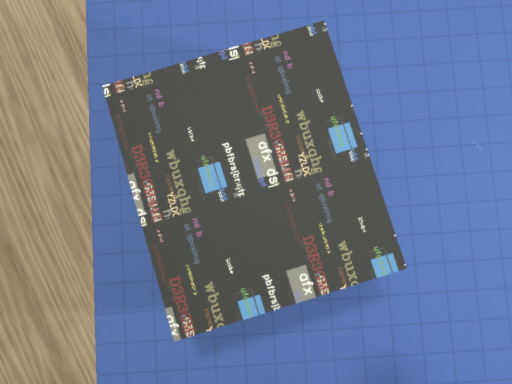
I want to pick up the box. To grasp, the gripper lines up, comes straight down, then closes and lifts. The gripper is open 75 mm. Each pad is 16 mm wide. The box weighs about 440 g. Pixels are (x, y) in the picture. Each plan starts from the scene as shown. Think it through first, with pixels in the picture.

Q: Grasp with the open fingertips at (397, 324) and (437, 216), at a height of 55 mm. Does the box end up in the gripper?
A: Way in: clear.
Between the pads: nothing. They close 10 mm to the side of it.
Answer: No.

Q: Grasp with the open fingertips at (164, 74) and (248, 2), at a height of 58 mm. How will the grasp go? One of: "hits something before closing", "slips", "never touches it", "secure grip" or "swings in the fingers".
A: Way in: a finger hits the box at (162, 70).
Answer: hits something before closing
